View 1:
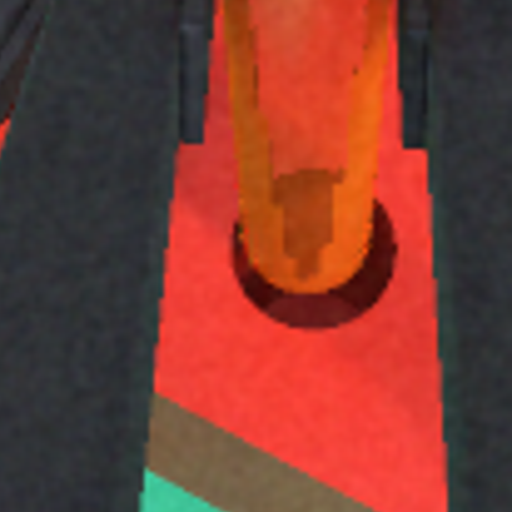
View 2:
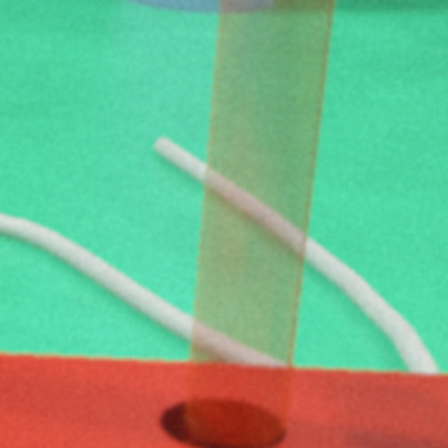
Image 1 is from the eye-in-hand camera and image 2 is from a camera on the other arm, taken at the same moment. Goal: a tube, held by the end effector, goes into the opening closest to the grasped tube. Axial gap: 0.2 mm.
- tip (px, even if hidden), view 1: (306, 232)
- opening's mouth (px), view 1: (313, 248)
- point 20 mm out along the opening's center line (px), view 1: (315, 183)
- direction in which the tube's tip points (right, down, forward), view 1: [-0.03, 0.35, 0.94]
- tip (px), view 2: (234, 427)
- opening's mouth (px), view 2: (222, 425)
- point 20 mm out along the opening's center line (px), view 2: (237, 261)
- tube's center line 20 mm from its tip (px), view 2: (250, 263)
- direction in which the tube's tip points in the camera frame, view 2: [-0.06, 0.92, 0.38]
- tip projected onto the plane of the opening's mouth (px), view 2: (234, 429)
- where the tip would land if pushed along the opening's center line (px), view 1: (306, 233)
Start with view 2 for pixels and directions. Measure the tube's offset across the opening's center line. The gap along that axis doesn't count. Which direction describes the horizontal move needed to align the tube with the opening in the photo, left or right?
Left
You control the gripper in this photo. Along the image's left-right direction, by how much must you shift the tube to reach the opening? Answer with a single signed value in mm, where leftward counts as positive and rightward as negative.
+1 mm
